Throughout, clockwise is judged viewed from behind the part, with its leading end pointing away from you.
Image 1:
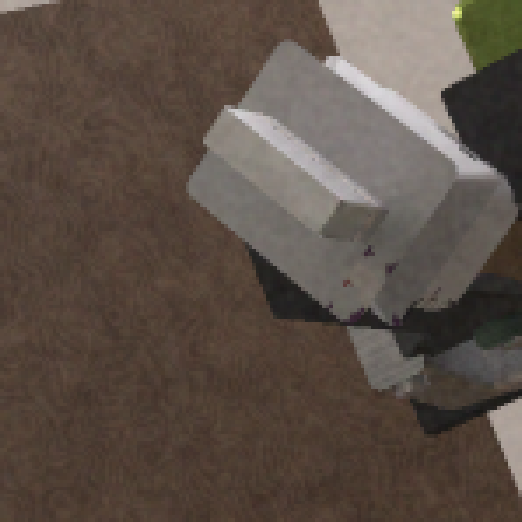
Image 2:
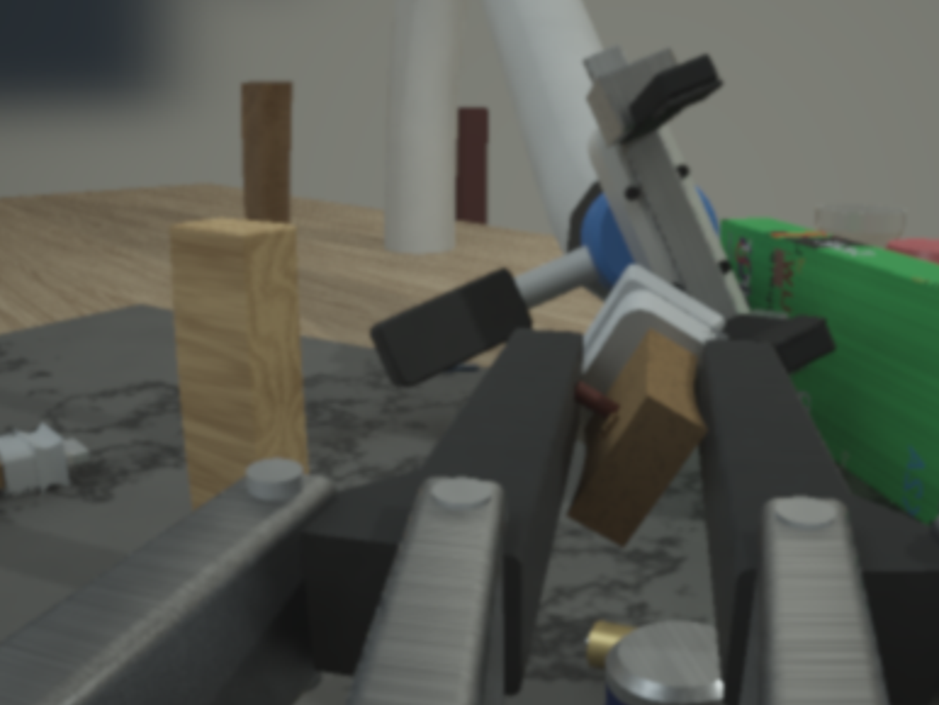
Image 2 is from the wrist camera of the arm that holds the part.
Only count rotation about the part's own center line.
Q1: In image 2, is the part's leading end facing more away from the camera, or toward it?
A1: away
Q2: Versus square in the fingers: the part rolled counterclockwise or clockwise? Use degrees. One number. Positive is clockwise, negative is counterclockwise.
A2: 29
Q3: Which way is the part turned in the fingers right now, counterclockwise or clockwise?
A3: clockwise
